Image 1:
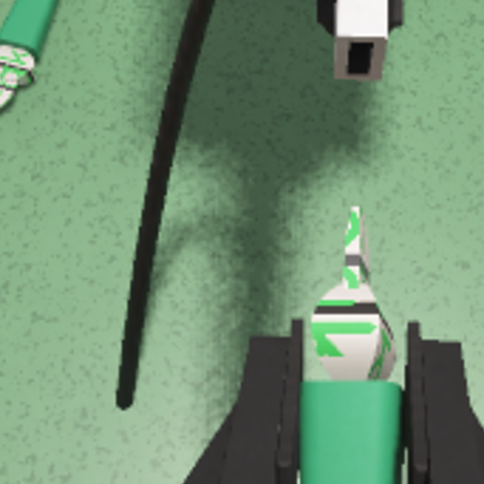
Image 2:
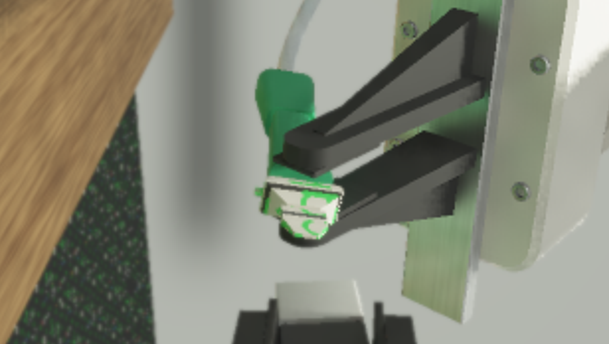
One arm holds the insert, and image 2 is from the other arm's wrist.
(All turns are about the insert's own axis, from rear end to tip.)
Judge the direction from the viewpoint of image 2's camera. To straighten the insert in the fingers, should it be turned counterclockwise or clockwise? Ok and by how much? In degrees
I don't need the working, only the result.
8° counterclockwise
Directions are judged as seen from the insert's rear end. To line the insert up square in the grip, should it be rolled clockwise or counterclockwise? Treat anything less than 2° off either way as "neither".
clockwise
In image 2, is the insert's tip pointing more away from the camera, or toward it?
toward
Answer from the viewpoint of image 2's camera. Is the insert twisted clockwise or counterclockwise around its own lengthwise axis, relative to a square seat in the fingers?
clockwise
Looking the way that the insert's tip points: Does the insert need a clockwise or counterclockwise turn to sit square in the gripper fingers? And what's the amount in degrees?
8° clockwise
